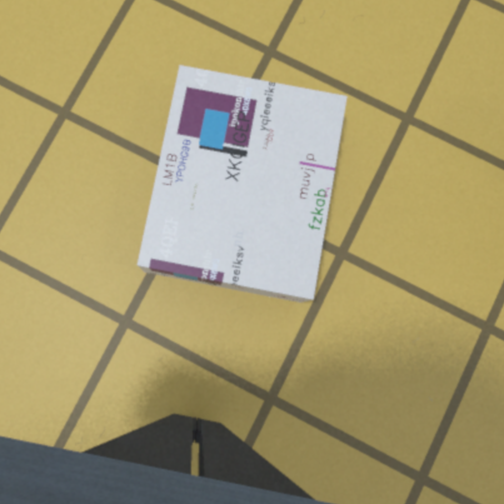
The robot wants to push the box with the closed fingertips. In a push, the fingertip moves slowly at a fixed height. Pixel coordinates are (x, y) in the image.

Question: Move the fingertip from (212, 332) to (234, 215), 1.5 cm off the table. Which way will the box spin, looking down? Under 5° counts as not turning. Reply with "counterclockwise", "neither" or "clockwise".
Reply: neither
